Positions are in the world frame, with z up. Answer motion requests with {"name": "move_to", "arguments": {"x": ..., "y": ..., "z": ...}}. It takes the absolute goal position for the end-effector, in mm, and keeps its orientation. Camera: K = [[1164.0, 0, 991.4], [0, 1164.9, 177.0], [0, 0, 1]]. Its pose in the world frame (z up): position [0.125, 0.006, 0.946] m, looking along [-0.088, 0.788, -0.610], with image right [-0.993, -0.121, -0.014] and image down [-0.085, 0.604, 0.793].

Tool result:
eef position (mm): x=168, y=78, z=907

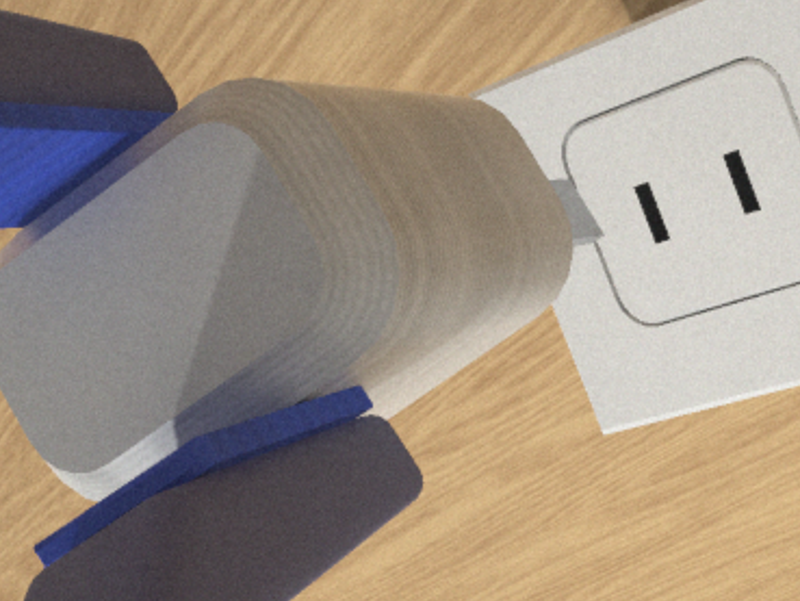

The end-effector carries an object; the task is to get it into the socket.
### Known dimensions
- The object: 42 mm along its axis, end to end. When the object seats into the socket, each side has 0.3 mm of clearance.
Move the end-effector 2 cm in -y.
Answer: {"name": "move_to", "arguments": {"x": 168, "y": 58, "z": 907}}
